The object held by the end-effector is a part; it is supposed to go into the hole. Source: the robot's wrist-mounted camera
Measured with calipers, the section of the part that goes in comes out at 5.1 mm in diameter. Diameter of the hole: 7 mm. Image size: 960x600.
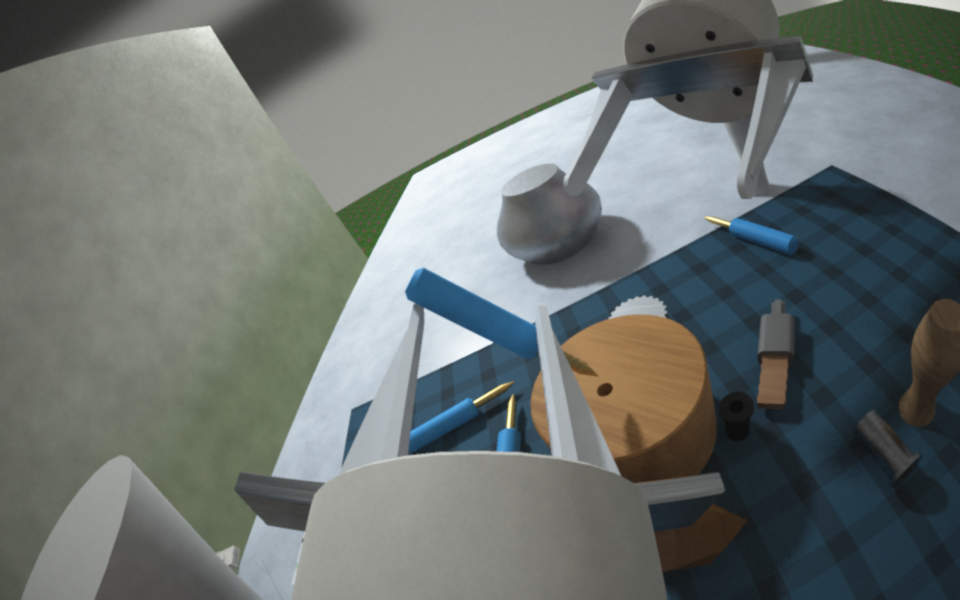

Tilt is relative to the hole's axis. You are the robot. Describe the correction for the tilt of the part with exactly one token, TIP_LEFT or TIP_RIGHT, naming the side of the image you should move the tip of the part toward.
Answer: TIP_LEFT

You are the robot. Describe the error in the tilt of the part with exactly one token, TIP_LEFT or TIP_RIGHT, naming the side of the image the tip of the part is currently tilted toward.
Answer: TIP_RIGHT

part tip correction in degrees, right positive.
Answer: -32

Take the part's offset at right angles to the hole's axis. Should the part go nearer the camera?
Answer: No

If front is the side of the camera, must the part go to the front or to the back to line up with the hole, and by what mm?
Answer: To the back, 2 mm.

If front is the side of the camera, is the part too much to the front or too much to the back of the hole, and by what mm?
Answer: Too much to the front, 2 mm.

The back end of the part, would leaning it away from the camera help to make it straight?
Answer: No

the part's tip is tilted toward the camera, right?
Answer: yes

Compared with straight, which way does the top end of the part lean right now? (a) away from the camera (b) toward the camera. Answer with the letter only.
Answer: a
